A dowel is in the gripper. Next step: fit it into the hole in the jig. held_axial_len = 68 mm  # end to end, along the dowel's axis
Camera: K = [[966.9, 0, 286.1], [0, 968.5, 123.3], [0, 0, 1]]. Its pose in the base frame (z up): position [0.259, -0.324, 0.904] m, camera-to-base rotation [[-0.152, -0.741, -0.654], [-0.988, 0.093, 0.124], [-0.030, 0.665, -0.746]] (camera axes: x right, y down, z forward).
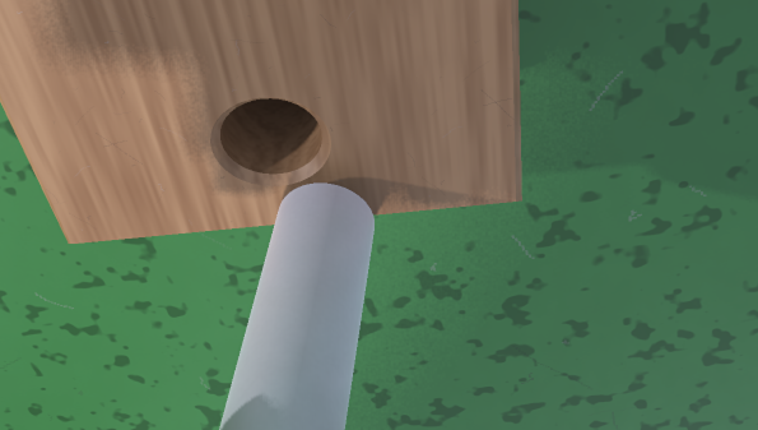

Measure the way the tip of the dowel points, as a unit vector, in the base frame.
[-0.11, -0.13, -0.99]
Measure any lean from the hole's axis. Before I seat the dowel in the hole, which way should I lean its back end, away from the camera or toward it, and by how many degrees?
Away from the camera, by 5 degrees.
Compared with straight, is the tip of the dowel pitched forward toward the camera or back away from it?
The tip is pitched back away from the camera.
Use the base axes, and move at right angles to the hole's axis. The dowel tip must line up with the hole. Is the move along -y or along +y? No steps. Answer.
+y
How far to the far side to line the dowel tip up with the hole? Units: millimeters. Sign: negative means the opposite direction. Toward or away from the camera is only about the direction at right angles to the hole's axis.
-11.6
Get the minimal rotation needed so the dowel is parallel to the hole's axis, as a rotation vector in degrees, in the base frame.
[7, -6, 0]
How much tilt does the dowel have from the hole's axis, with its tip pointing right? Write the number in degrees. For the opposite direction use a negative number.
8
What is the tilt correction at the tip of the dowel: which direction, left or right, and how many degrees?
Left, 8°
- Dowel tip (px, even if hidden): (327, 216)
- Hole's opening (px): (270, 143)
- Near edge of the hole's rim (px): (270, 104)
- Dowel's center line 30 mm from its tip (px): (292, 384)
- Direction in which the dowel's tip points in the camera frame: [0.17, -0.59, 0.79]
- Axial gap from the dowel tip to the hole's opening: 2.4 mm
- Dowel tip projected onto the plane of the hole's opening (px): (327, 204)
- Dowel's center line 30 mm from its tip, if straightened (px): (327, 400)
